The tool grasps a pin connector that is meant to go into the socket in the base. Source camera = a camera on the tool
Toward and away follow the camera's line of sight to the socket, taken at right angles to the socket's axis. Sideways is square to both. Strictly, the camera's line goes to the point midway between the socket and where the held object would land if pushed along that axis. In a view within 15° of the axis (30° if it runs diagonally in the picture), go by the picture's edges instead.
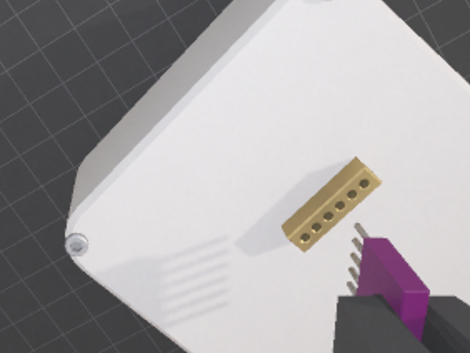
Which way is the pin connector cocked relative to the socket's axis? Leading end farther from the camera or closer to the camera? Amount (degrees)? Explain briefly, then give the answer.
If it were straight, the pin connector would be seen about 37° from end-on
It's seen about 38° from end-on
Its back end leans 38 - 37 = 1° farther from the camera, so its leading end points closer to the camera
Answer: 1° closer

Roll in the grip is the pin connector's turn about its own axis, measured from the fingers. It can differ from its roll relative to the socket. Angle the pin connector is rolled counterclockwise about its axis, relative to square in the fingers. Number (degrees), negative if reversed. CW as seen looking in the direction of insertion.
0

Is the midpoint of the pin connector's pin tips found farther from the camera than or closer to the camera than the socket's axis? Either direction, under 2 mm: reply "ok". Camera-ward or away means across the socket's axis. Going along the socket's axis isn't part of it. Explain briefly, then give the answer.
Leading end at [352, 262], socket at [334, 211]
Gap along the axis ≈ 6.5 mm
Pushed straight in, it lands at [342, 246]
Its miss has a component of 33.9 px farther from the camera
Scale that way ≈ 4.08 px/mm
Offset = 33.9 / 4.08 = 8.3 mm
Answer: farther

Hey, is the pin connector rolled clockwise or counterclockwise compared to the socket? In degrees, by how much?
41° counterclockwise

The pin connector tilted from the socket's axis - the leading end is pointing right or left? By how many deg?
1° left

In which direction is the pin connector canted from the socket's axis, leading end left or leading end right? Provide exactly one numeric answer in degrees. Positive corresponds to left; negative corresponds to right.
1
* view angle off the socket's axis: 32°
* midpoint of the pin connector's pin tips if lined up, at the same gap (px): [344, 226]
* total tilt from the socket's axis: 2°
